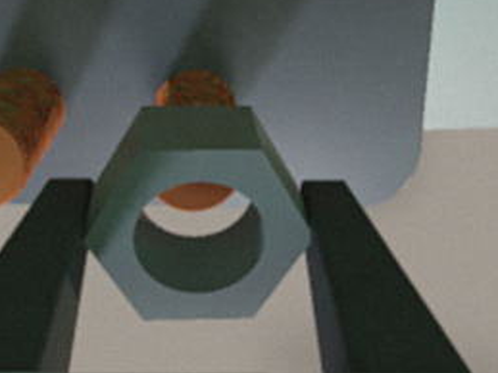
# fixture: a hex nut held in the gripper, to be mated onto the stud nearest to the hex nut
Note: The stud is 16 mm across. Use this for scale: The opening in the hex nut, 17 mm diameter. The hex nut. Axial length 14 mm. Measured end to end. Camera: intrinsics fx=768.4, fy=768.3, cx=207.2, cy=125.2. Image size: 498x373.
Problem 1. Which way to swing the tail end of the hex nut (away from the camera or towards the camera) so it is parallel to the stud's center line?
Towards
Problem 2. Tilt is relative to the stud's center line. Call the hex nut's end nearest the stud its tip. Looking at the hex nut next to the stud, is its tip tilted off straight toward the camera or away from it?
Its tip is tilted off toward the camera.
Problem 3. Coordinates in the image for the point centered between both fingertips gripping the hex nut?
[197, 193]
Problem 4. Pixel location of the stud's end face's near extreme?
[194, 120]
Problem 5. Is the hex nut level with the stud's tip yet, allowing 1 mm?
No
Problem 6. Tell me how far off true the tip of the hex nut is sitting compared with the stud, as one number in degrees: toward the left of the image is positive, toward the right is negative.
3°
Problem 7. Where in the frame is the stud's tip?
[192, 166]
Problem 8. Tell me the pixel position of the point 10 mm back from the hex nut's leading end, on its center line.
[198, 224]
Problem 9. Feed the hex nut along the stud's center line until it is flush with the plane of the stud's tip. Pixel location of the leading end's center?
[195, 172]
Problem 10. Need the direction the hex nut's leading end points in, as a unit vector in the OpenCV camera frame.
[-0.05, -0.43, 0.90]
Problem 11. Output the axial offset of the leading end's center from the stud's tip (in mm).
5.8 mm
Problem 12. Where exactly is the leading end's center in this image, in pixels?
[195, 186]
